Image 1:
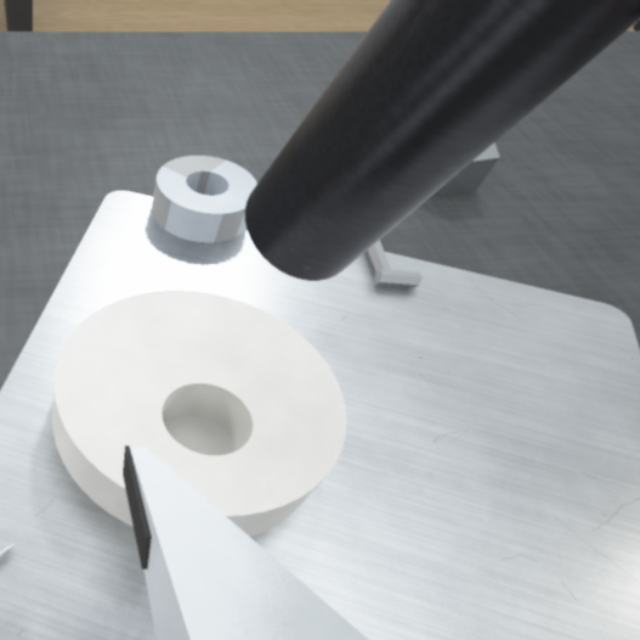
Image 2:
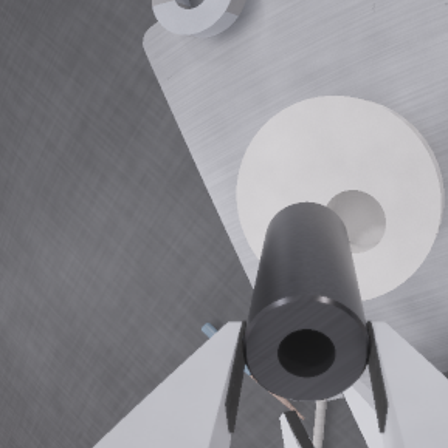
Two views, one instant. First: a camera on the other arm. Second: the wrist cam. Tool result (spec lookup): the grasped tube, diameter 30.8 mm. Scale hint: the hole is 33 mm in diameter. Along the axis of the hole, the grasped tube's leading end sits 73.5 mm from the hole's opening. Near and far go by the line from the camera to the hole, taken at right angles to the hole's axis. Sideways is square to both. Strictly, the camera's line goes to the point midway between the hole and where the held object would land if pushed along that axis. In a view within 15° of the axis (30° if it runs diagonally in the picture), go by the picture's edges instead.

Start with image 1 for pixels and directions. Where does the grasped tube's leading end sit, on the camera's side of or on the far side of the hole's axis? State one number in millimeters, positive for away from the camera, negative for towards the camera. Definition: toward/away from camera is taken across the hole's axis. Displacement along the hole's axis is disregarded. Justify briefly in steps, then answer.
Image 1: tip at [301, 226], hole at [207, 417]
Image 2: tip at [306, 241], hole at [354, 221]
Let g be the gap along the axis, d the offset away from image 1's camera, and s the offset to the right in image 1
s ≈ 2.0 mm
In image 1 it looks 52.9 mm out along the axis: 0.66 g + 0.76 d - 0.01 s = 52.9
In image 2 it looks -4.9 mm across the axis (down is positive): -0.92 d + 0.39 s = -4.9
Solving: g = 73.1 mm, d = 6.2 mm
Answer: 6.2
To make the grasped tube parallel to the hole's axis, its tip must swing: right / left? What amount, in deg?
16° right
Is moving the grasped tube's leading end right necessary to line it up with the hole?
No
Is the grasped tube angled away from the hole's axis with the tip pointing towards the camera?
No
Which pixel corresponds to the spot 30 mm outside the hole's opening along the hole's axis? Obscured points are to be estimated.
[232, 359]
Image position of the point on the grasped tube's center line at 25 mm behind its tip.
[373, 148]
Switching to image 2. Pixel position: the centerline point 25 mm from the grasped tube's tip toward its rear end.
[306, 268]
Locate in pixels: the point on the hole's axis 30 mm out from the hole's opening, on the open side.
[338, 234]
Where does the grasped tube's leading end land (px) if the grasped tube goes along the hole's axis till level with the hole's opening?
[354, 209]
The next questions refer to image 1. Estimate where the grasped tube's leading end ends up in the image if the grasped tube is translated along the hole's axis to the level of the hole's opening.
[217, 408]
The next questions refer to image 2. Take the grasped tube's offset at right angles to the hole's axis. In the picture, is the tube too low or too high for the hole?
It's too high in the picture.
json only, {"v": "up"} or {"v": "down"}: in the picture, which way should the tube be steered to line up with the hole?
{"v": "down"}
